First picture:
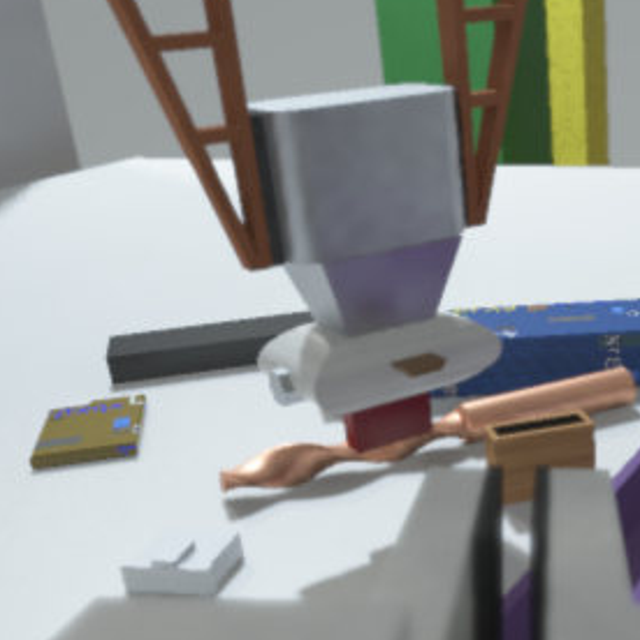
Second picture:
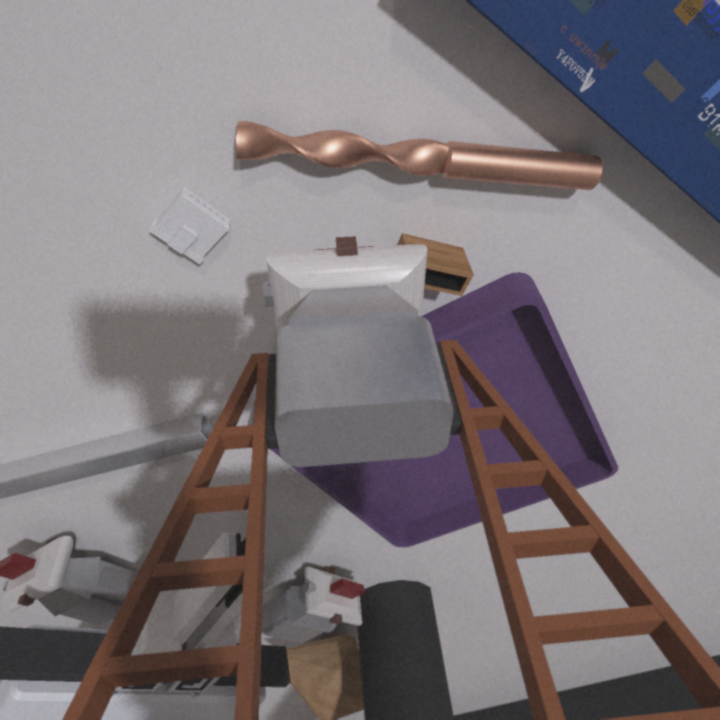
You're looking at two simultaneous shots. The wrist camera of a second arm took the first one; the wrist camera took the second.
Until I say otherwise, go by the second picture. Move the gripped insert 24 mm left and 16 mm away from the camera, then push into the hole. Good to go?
No. That move goes the wrong way. Twist the gripped insert 19 degrees clockwise, as seen from its tail end. Move the gripped insert 24 mm right and 16 mm away from the camera. Then slide it straight in.

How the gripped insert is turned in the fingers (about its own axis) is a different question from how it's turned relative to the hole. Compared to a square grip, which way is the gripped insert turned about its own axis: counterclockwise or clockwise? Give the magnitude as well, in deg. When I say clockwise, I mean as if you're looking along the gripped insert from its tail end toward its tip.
0 degrees
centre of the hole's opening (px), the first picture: (538, 424)
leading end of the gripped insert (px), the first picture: (390, 439)
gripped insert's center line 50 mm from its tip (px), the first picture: (356, 167)
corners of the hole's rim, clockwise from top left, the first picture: (491, 427), (576, 413), (586, 422), (498, 436)
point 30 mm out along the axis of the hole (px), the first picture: (529, 271)
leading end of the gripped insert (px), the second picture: (343, 253)
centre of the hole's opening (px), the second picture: (436, 278)
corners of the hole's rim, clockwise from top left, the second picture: (411, 264), (467, 277), (459, 292), (404, 280)
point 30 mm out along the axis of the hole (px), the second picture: (458, 350)
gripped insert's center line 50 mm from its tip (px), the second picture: (359, 391)
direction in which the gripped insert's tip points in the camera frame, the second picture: [-0.09, -0.71, 0.70]
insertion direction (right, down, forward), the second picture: [-0.09, -0.71, 0.70]
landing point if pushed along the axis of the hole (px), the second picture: (343, 251)
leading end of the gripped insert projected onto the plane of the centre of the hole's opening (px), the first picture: (391, 444)
